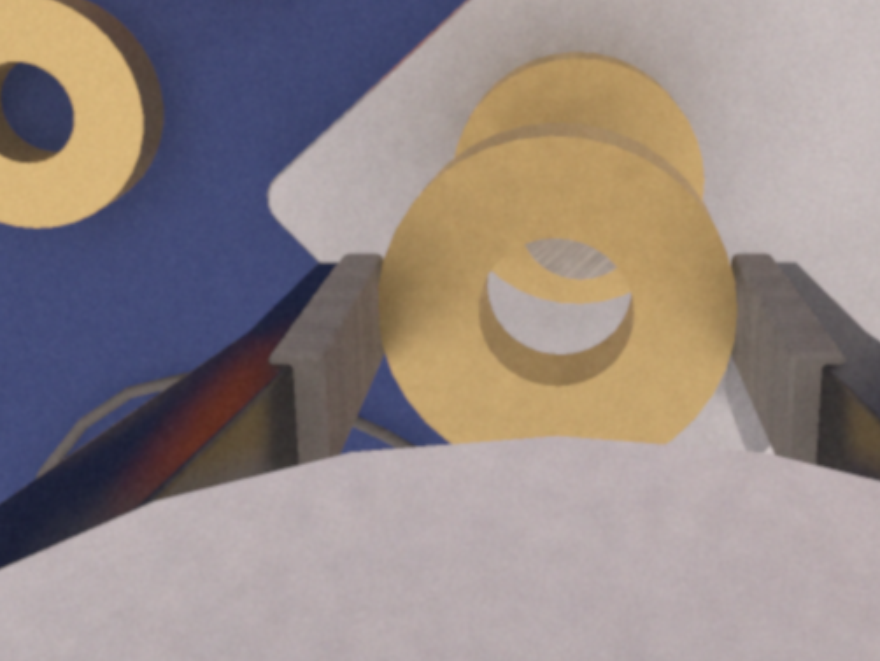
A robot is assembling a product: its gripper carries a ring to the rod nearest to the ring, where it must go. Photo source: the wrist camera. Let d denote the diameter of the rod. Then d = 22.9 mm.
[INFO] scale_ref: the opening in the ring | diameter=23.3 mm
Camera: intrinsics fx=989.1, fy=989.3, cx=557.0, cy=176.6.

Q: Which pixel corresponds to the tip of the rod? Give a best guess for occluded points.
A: [580, 221]
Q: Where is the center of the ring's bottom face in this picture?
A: [559, 286]
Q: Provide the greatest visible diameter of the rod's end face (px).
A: 123 px
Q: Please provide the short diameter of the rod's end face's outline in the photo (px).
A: 117 px
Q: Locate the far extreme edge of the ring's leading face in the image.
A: [566, 439]
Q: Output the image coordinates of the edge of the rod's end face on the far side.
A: [583, 279]
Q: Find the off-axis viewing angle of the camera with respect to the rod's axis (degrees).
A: 16°
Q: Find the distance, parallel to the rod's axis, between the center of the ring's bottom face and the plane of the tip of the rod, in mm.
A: 25.3 mm
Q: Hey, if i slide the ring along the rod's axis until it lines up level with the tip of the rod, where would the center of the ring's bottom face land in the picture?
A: [559, 239]
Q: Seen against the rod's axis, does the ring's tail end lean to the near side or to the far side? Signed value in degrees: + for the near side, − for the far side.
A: +2
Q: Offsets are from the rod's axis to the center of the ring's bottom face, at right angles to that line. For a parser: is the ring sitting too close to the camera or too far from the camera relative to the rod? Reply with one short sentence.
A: It is too far from the camera.
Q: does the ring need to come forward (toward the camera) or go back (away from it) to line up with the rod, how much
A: forward, 3.3 mm
